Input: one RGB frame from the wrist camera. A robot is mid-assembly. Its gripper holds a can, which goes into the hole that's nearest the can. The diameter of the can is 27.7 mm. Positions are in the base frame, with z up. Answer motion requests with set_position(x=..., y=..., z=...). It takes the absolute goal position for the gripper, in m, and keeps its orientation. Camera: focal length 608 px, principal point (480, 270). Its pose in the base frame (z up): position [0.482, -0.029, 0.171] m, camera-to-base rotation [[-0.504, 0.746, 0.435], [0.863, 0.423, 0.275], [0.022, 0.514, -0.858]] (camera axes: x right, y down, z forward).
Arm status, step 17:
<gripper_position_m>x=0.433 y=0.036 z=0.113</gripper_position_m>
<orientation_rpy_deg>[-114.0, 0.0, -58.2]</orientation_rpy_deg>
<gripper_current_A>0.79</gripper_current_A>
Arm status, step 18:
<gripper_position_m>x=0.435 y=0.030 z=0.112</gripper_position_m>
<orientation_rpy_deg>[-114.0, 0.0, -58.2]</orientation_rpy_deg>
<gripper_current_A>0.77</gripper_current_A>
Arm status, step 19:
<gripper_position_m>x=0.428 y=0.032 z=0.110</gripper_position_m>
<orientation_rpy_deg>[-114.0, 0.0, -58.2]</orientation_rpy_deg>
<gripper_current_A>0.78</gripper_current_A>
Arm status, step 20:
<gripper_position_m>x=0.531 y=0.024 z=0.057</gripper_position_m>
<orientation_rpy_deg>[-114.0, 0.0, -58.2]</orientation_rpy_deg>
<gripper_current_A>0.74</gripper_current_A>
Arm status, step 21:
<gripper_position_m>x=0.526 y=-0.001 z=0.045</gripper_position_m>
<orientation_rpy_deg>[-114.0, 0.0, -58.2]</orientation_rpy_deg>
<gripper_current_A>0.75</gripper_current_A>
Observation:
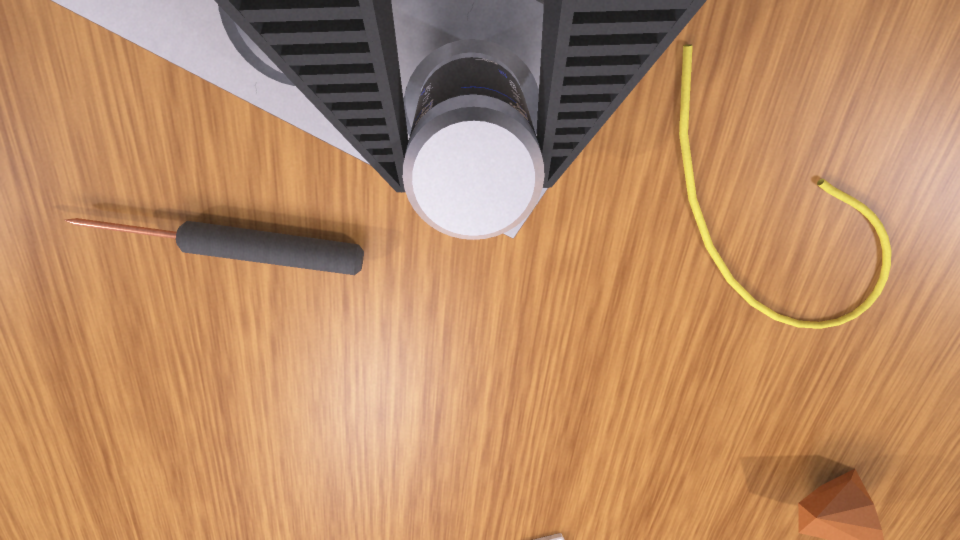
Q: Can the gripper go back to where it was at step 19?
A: set_position(x=0.428, y=0.032, z=0.110)

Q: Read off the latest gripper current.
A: 0.75 A

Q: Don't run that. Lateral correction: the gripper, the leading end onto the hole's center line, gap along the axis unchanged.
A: set_position(x=0.528, y=0.000, z=0.045)
